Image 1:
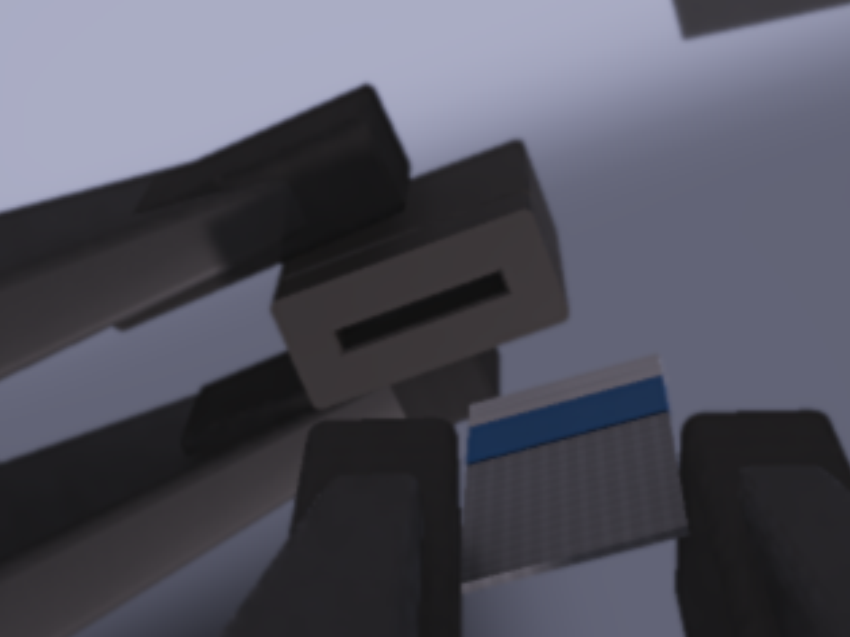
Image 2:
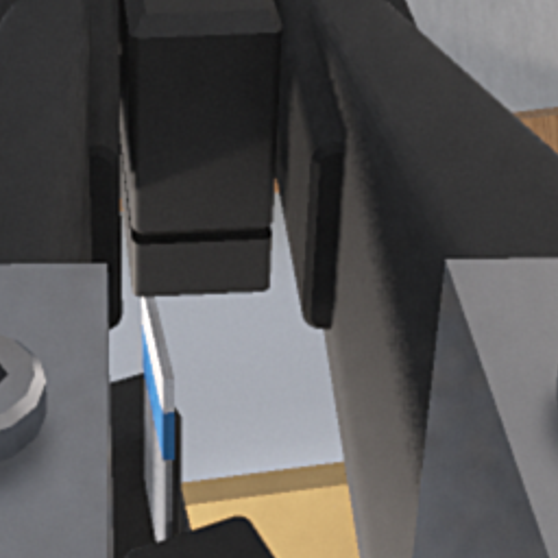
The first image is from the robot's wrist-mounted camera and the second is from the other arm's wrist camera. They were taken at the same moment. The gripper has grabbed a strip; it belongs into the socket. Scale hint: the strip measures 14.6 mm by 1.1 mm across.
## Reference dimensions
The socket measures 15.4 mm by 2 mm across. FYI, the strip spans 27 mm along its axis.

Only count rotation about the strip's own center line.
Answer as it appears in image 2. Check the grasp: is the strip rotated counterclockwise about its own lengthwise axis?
No
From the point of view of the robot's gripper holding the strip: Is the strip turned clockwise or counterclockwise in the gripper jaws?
Counterclockwise
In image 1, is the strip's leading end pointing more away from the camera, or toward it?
Away
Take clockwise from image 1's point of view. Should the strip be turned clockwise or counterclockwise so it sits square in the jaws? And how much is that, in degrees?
Clockwise, 16.2°
